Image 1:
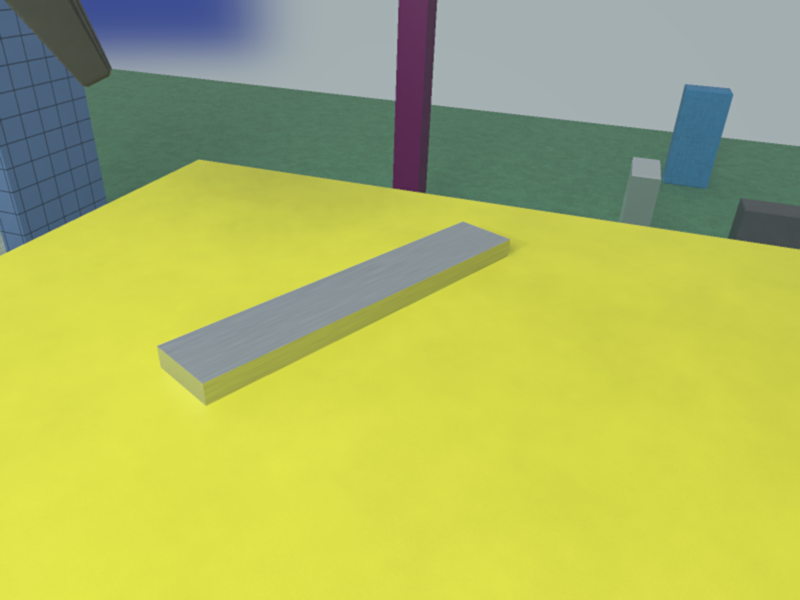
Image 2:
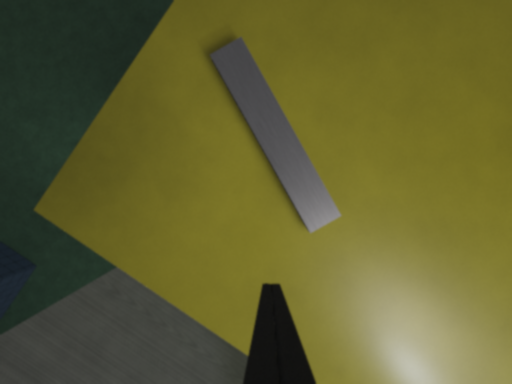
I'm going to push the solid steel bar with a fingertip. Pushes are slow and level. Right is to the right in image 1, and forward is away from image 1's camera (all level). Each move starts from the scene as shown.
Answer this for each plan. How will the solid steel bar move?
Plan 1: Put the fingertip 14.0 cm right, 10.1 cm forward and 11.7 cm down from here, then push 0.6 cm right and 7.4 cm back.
It slides, and turns clockwise by about 20° (seen from above).
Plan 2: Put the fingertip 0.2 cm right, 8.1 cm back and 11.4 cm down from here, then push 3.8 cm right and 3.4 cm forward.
It slides along with almost no turn.
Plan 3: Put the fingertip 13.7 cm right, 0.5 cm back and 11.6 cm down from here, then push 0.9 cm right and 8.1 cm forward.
It slides, and turns counterclockwise by about 15° (seen from above).
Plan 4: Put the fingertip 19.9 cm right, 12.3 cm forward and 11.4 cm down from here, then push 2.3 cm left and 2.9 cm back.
It slides along with almost no turn.
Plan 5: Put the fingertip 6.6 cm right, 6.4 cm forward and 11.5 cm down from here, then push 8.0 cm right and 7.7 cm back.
It slides, and turns counterclockwise by about 25° (seen from above).
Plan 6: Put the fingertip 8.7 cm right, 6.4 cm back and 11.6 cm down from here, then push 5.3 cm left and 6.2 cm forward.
It slides, and turns clockwise by about 30° (seen from above).
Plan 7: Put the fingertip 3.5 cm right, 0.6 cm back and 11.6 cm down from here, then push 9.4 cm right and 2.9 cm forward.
It slides, and turns counterclockwise by about 10° (seen from above).
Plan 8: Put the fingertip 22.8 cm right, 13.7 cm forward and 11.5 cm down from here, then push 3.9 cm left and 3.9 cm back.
It slides along with almost no turn.
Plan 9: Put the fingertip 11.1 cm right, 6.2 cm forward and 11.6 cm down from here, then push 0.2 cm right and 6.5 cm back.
It slides along with almost no turn.
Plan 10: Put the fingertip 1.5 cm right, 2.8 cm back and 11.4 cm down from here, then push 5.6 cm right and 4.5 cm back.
It slides, and turns counterclockwise by about 20° (seen from above).
